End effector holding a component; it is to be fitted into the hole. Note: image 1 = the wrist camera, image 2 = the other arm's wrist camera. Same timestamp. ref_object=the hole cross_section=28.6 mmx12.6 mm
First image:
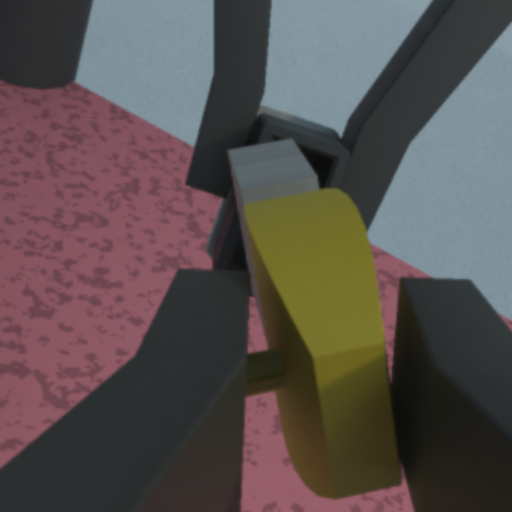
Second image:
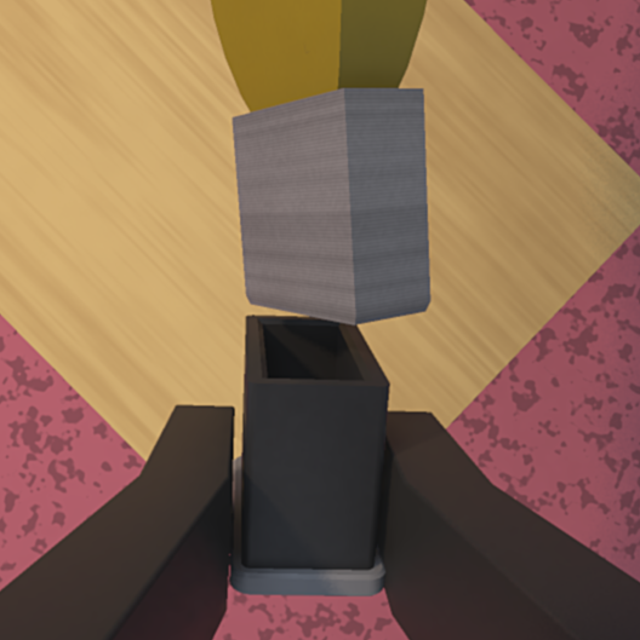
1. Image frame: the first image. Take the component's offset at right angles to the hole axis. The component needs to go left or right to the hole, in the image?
Right

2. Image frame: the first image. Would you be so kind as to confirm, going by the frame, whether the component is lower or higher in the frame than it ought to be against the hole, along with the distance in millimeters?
Higher, 2 mm

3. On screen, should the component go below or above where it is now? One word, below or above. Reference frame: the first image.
below

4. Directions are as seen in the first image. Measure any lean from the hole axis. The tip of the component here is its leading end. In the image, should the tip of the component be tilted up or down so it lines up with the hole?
down

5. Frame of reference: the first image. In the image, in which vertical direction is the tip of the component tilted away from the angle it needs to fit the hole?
Up

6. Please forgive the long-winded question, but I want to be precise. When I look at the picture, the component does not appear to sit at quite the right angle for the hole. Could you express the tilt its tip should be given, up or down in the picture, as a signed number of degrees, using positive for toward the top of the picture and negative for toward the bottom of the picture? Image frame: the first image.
-7°

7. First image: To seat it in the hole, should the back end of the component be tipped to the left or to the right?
left

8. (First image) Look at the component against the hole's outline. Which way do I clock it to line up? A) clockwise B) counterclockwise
A

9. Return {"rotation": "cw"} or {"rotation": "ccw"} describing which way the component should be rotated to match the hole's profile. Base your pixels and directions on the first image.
{"rotation": "cw"}

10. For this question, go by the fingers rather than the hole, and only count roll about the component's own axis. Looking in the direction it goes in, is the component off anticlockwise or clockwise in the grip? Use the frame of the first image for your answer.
anticlockwise

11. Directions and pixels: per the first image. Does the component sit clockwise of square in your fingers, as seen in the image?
No
